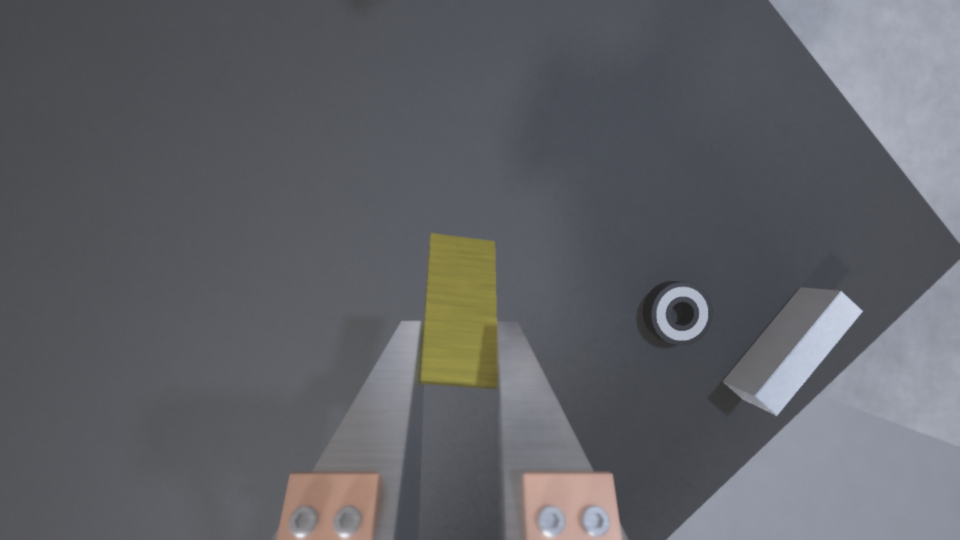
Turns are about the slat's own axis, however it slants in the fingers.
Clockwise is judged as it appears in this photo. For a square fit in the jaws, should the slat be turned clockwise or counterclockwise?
Counterclockwise
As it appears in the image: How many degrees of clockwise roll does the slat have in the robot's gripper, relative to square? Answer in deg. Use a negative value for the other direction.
+12
